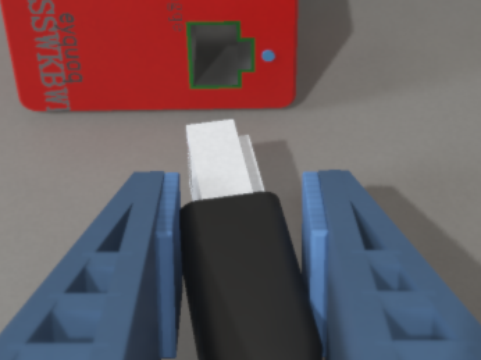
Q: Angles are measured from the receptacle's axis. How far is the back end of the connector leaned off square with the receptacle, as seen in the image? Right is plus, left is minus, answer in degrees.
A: 10.3°
